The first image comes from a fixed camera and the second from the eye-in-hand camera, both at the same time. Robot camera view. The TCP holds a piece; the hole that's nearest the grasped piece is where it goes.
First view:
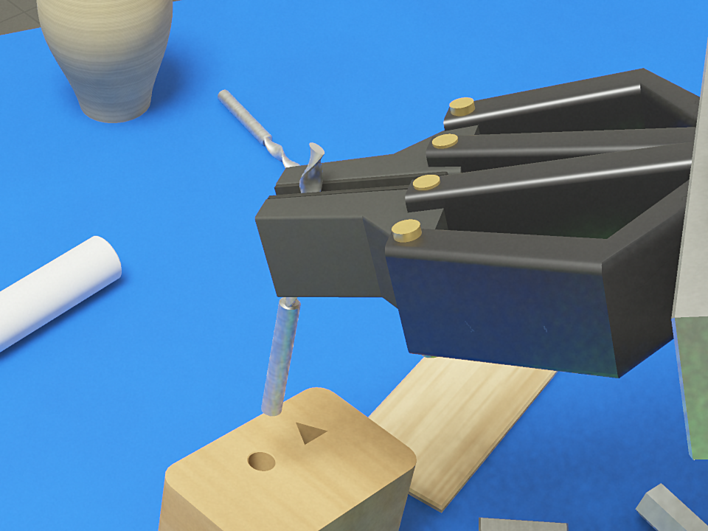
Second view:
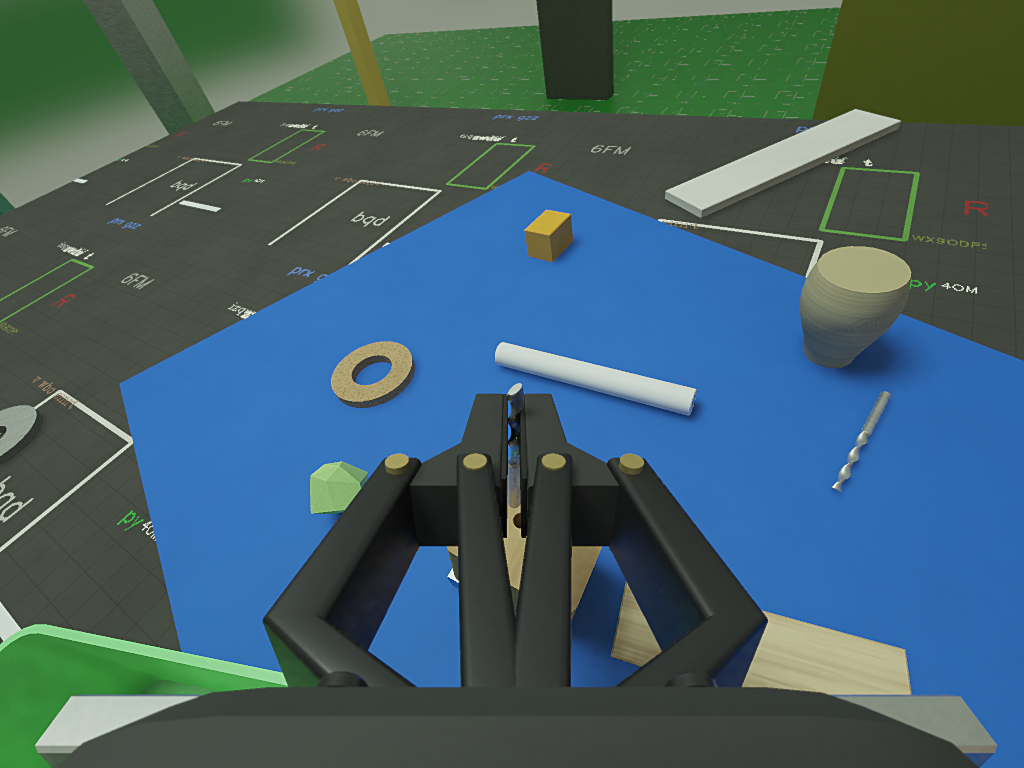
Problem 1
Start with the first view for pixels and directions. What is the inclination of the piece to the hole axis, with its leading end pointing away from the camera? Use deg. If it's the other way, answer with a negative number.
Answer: 1
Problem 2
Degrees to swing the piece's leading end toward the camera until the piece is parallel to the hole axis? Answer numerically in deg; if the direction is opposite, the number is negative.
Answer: 1
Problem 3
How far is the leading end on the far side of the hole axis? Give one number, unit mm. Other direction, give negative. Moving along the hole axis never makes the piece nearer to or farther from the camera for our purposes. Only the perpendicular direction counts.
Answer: -2.9
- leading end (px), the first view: (271, 410)
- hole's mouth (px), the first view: (261, 460)
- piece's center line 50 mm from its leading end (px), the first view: (308, 199)
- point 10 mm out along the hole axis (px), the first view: (268, 424)
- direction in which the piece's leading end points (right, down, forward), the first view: [-0.16, 0.81, 0.57]
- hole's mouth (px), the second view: (521, 520)
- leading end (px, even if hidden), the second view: (514, 502)
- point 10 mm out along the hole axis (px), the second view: (522, 508)
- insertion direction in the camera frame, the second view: [-0.01, 0.61, 0.79]
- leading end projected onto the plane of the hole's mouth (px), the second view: (513, 522)
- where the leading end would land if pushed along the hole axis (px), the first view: (260, 470)
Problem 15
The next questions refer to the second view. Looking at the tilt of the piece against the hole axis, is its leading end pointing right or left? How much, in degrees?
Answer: right, 1°
